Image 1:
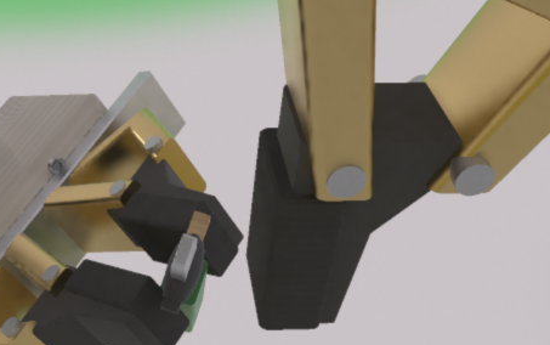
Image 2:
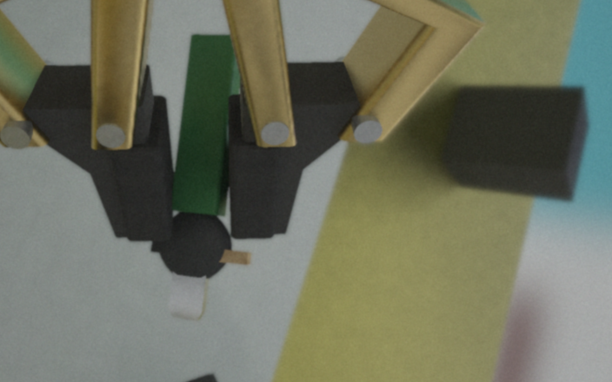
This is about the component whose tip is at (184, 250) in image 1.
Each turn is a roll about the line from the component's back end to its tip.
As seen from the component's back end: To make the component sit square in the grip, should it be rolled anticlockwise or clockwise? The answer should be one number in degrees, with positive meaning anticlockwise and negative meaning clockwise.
+14
